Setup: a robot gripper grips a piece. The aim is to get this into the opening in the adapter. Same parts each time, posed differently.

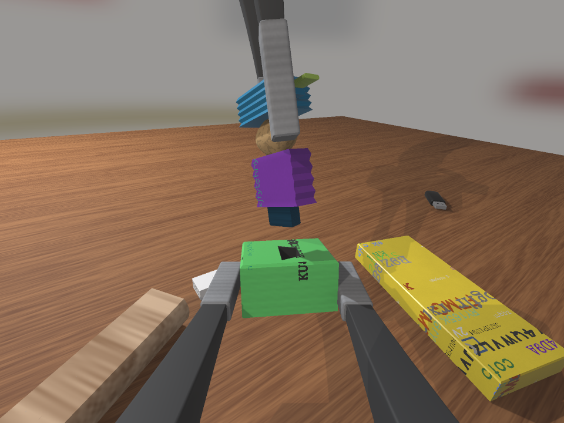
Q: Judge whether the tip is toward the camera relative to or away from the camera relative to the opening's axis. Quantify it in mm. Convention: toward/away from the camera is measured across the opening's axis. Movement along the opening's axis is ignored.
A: 4 mm toward
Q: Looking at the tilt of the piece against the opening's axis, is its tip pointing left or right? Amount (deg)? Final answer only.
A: 6° right
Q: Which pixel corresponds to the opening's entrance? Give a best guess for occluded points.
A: [289, 252]
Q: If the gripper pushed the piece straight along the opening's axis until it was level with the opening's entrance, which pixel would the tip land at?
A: [287, 255]
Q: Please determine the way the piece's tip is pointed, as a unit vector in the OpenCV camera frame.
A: [0.13, 0.99, 0.09]

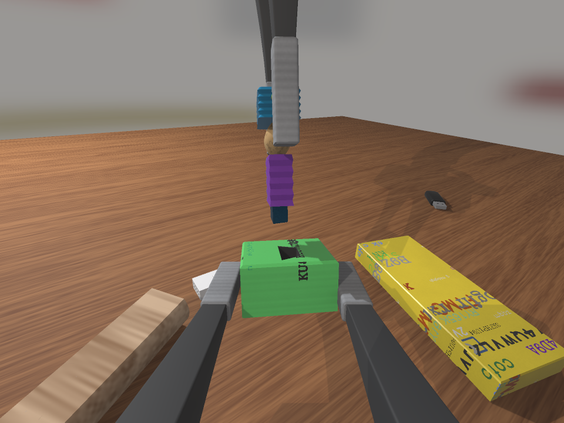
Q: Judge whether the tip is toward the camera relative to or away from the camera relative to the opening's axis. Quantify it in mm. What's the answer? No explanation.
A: 7 mm away
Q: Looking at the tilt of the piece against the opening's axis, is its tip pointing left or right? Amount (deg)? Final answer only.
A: 0°
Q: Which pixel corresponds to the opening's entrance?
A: [289, 252]
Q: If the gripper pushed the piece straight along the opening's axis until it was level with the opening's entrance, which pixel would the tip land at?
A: [279, 246]
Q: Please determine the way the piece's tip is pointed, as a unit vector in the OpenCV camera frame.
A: [0.02, 0.99, 0.13]

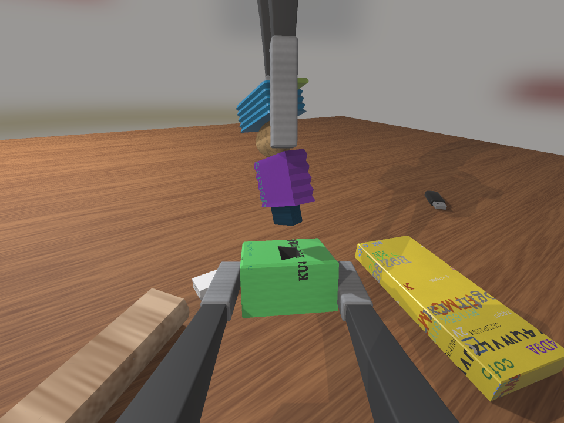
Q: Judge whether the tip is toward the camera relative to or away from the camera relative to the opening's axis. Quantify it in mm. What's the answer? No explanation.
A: 0 mm
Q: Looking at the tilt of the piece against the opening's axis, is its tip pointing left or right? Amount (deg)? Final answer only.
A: 10° right
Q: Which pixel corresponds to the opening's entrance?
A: [289, 252]
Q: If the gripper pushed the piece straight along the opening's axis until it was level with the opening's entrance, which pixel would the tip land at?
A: [290, 252]
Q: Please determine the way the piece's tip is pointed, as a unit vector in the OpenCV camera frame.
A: [0.18, 0.98, 0.09]

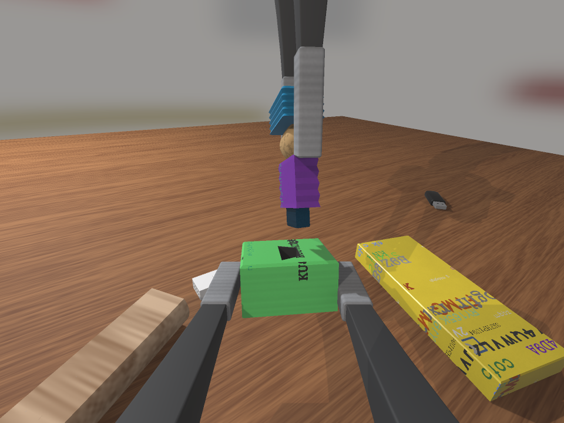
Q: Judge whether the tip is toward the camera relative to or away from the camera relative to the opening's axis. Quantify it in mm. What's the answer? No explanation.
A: 1 mm away
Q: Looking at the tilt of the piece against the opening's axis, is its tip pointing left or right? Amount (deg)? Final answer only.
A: 2° right
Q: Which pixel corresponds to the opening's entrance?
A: [289, 252]
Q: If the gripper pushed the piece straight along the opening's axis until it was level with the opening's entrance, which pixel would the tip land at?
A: [299, 251]
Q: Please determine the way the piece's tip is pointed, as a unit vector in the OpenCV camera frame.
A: [0.05, 1.00, 0.03]

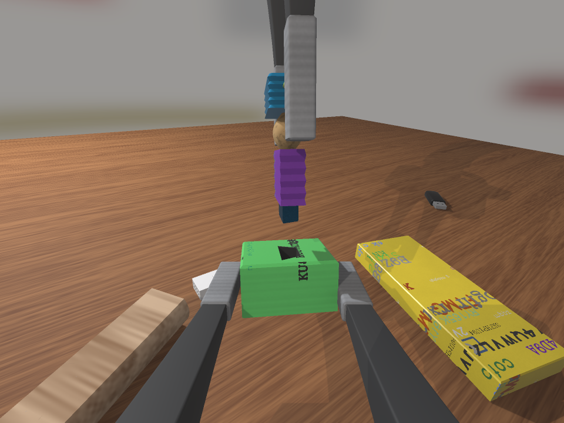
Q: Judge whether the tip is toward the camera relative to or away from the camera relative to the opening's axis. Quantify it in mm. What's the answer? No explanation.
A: 0 mm
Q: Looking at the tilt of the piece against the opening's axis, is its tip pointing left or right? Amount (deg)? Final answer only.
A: 0°
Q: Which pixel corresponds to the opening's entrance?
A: [289, 252]
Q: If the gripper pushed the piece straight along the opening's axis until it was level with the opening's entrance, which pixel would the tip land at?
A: [289, 252]
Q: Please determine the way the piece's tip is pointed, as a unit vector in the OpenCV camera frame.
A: [0.02, 0.98, 0.19]

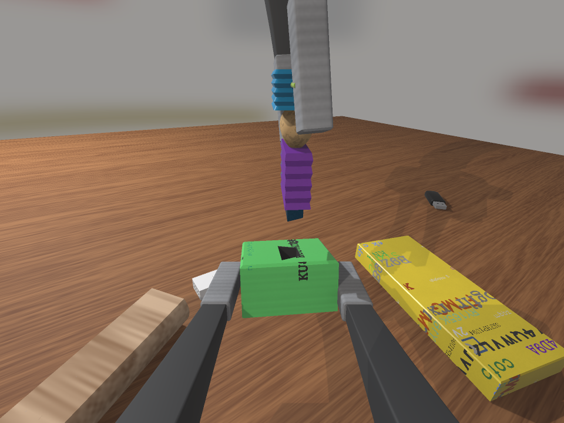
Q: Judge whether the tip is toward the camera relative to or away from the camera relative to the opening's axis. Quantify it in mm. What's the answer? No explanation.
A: 0 mm
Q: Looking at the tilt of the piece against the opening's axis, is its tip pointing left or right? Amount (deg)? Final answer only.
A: 1° left
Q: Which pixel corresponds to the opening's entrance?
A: [289, 252]
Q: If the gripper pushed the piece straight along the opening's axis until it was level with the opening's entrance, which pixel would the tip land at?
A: [294, 251]
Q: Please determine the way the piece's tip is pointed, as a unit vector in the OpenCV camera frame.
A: [0.00, 0.91, 0.42]

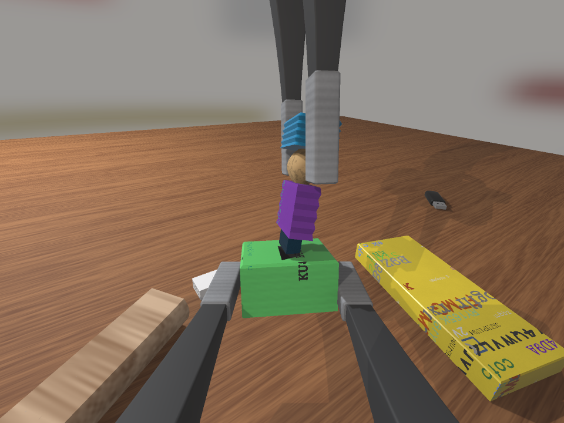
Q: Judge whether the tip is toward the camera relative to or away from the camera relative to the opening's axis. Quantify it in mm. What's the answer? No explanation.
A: 0 mm
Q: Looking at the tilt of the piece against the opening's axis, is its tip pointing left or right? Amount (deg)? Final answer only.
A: 10° left
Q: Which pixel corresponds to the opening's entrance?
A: [289, 252]
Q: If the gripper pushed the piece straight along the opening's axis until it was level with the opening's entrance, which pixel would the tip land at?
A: [289, 252]
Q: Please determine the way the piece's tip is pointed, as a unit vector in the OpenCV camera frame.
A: [-0.15, 0.98, 0.15]

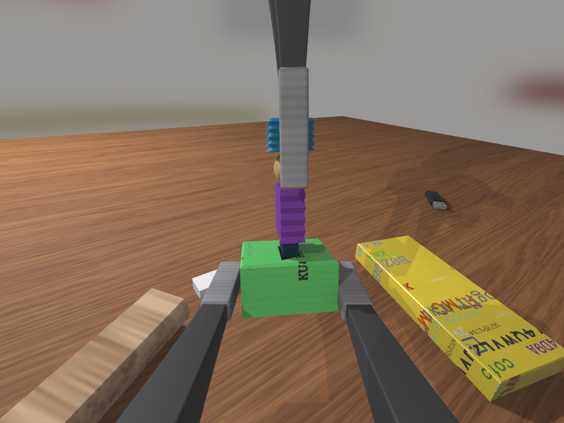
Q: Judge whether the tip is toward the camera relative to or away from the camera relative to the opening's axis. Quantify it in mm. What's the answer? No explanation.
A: 0 mm
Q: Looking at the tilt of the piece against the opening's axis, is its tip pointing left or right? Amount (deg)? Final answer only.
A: 0°
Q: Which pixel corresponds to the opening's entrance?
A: [289, 252]
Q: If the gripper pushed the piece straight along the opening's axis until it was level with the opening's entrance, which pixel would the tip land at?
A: [289, 251]
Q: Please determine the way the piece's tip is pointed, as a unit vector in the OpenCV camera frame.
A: [0.02, 0.98, 0.19]
